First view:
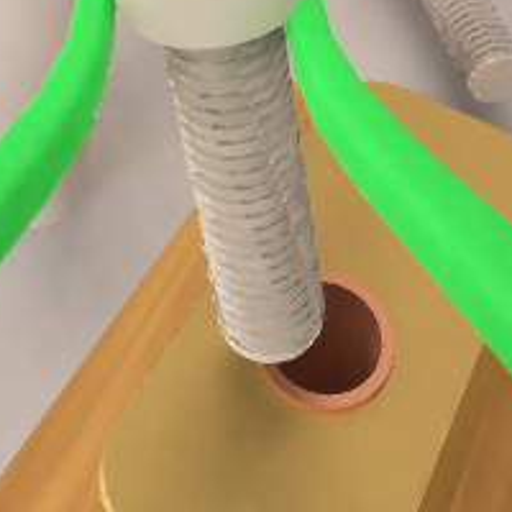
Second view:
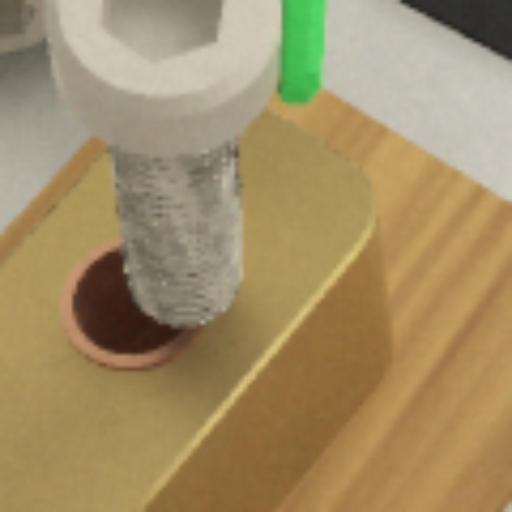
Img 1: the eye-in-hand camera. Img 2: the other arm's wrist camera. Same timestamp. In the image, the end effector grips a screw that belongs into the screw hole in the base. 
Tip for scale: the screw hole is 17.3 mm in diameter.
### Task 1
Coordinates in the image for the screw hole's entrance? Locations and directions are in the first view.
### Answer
[323, 335]
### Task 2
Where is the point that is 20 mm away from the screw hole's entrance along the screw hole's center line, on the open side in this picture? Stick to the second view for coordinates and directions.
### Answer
[108, 229]
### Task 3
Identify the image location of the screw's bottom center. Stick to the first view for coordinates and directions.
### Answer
[271, 314]
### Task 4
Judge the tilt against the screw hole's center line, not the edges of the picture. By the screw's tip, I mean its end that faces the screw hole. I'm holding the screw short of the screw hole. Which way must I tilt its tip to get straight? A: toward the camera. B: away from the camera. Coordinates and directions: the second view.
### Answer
A
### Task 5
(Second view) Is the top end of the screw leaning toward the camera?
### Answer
Yes
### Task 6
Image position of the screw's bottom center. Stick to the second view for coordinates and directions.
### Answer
[184, 275]
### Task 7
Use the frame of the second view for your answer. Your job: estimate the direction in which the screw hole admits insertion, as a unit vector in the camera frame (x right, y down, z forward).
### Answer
[0.05, 0.41, 0.91]
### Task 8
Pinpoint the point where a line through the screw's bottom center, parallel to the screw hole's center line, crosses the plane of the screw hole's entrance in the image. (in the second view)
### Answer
[191, 297]
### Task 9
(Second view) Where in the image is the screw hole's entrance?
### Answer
[134, 299]
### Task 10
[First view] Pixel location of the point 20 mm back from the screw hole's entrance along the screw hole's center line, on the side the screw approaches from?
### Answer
[329, 249]
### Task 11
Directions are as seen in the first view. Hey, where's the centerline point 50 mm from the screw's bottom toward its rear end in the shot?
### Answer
[226, 48]
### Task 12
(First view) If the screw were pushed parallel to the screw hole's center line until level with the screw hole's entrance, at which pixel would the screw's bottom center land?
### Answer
[271, 341]
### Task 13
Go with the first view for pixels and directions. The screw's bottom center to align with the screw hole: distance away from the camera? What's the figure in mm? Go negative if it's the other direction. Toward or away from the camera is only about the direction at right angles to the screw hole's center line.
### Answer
+1.7
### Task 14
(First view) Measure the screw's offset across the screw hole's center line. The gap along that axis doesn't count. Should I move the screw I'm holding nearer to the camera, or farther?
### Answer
I should move it farther.
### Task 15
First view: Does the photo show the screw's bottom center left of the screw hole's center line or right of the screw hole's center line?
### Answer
left
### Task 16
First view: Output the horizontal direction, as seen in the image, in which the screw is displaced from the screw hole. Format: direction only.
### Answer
left
